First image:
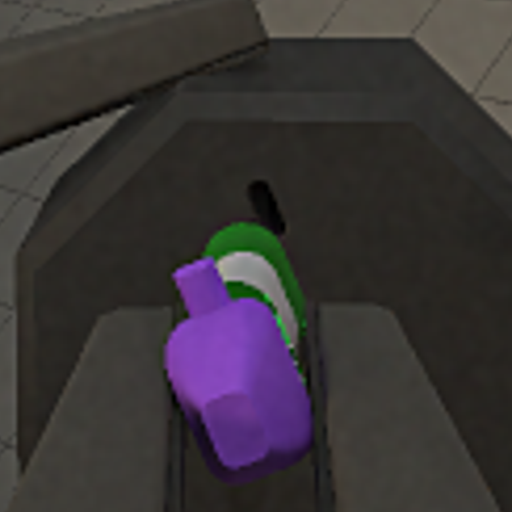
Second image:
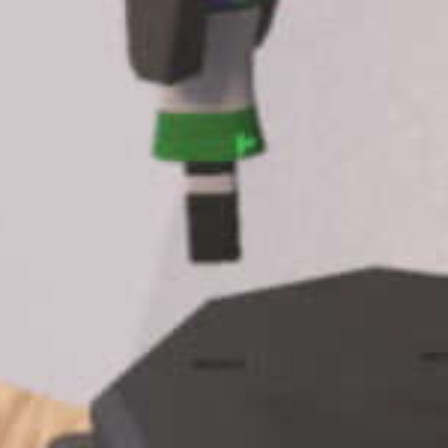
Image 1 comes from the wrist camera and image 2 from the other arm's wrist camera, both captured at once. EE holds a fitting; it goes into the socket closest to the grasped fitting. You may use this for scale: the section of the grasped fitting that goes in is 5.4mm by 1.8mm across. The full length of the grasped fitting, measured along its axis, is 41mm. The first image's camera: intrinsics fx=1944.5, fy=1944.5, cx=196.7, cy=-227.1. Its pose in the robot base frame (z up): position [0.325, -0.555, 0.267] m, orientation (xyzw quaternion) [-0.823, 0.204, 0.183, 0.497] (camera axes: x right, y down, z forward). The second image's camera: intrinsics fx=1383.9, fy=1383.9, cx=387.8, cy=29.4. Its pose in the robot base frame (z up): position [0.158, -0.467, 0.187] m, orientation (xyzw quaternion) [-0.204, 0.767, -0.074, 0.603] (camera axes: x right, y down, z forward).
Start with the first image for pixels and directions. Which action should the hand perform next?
It's lined up and straight, so slide it straight in.
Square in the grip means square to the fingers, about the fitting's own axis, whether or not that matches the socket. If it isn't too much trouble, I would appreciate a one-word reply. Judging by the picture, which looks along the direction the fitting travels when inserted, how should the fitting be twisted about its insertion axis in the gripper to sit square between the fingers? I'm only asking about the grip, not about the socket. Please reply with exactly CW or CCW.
CW
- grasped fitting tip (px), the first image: [262, 246]
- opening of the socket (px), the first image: [267, 210]
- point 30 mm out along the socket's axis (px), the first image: [251, 319]
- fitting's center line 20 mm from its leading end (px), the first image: [250, 324]
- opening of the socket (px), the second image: [221, 362]
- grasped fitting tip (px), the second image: [215, 260]
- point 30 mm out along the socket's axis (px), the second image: [206, 84]
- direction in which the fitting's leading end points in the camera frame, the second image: [0.02, 0.97, 0.23]
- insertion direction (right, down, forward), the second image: [0.02, 0.97, 0.23]
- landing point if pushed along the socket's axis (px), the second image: [220, 362]
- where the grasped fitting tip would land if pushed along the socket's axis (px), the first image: [267, 209]
